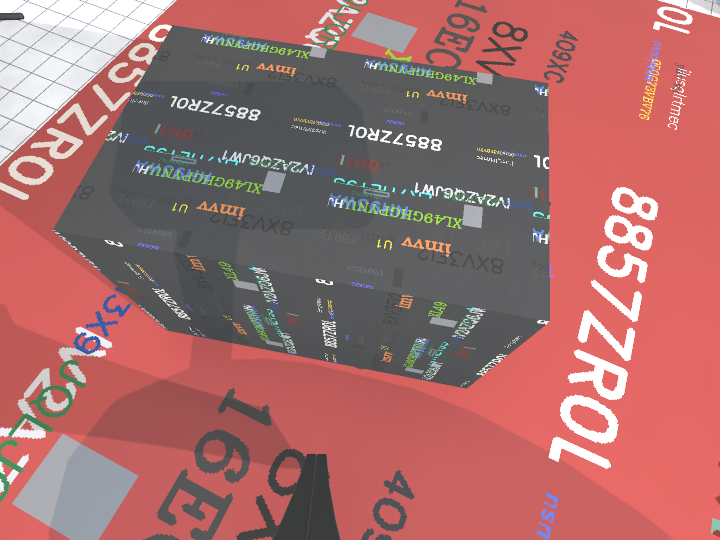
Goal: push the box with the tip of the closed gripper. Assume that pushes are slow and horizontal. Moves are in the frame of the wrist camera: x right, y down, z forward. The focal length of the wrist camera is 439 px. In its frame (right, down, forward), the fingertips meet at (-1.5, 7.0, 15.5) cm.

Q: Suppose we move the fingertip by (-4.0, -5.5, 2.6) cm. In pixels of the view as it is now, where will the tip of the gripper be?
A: (226, 305)

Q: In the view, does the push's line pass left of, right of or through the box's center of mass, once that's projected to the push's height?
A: Left of it

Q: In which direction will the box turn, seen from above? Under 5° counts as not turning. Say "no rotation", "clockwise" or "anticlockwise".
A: clockwise
